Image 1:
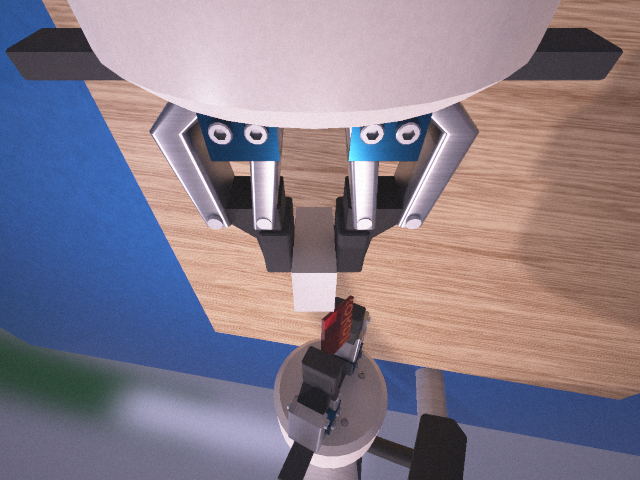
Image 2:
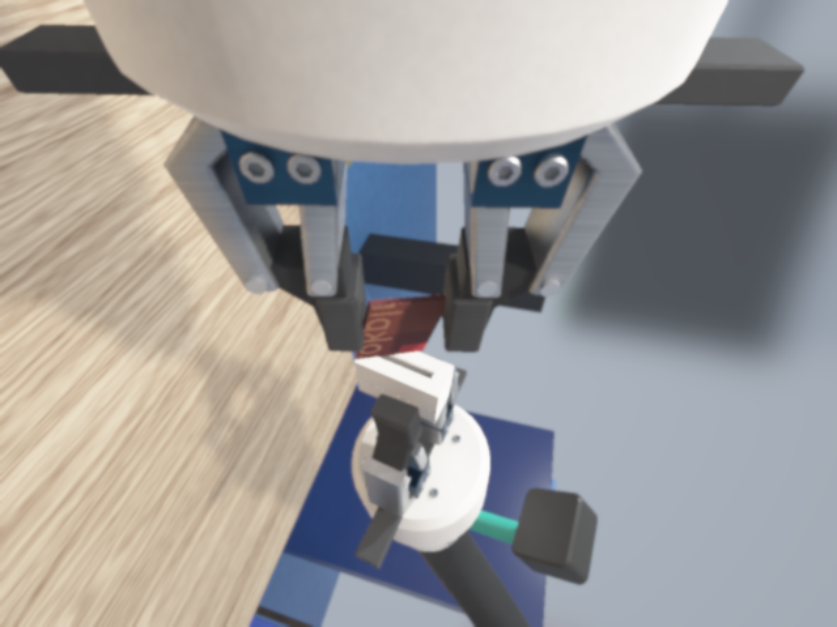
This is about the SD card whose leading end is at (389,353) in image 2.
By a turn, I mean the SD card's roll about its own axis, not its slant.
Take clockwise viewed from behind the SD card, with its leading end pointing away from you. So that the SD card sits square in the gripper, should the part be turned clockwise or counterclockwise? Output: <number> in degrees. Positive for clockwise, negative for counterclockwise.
15

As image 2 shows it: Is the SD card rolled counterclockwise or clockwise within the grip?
counterclockwise

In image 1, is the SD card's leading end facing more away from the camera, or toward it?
toward
